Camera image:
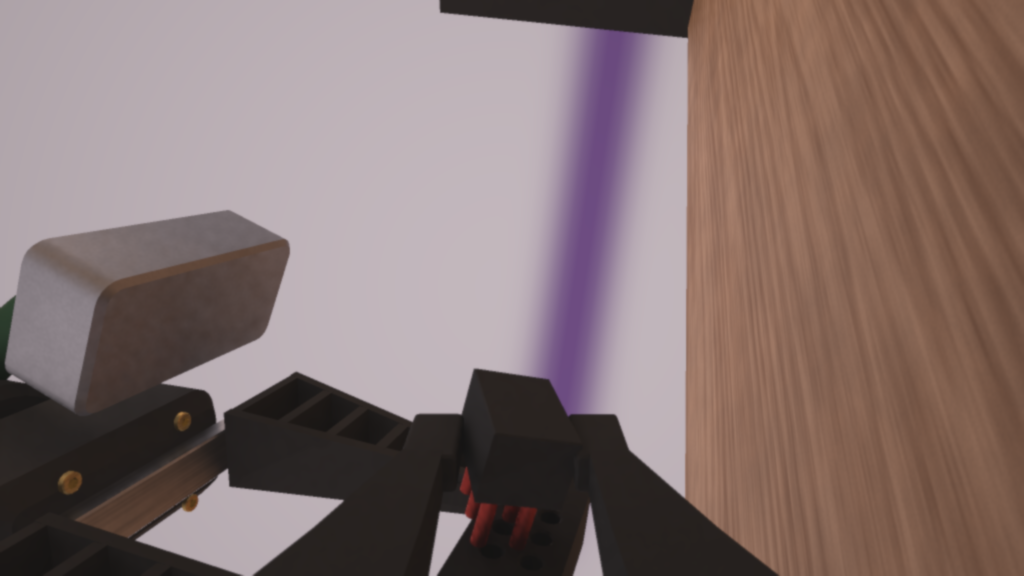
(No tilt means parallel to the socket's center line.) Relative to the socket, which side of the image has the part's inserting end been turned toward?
Left
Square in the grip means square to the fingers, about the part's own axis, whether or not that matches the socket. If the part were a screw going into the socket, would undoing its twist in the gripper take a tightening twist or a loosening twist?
It would take a tightening twist of 12 degrees.
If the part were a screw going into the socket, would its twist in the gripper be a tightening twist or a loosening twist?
It would be a loosening twist of 12 degrees.
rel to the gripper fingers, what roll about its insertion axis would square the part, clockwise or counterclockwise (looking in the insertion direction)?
clockwise
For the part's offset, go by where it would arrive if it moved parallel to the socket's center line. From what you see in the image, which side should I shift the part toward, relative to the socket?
The right
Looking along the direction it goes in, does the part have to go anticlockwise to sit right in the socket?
No
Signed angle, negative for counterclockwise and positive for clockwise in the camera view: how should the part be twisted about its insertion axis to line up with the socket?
29°
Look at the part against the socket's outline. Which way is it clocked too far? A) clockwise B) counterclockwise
B
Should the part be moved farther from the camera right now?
No
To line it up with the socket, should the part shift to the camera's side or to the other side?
the camera's side
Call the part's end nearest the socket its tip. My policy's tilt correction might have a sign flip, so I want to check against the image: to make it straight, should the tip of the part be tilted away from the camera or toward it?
The tip should be tilted toward the camera.
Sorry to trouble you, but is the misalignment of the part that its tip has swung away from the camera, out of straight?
Yes
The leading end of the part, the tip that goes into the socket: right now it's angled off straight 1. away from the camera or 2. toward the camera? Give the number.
1
